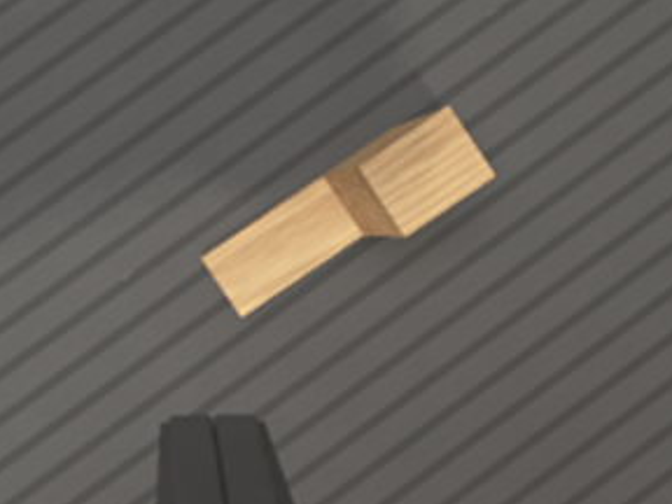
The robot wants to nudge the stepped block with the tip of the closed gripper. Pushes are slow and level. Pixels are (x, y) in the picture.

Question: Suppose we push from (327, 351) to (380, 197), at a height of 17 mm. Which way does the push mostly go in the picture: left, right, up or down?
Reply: up

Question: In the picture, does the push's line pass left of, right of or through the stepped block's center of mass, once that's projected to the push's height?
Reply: Right of it

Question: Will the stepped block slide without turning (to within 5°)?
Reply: No
